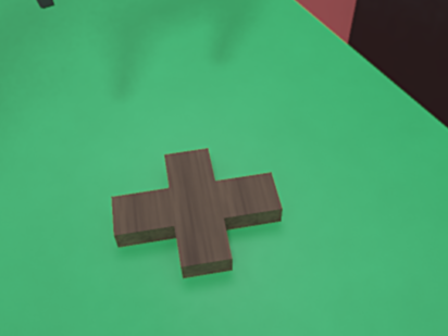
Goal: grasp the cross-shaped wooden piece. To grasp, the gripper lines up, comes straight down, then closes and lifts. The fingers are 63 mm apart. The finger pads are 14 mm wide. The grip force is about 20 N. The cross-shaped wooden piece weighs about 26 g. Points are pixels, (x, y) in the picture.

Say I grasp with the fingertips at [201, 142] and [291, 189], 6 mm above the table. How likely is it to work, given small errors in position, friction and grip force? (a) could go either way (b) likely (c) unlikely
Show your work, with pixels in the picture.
Way in: clear.
The fingers overlap it by 6 mm from their tips.
They only catch its edge, so the first finger pushes it aside.
Answer: c
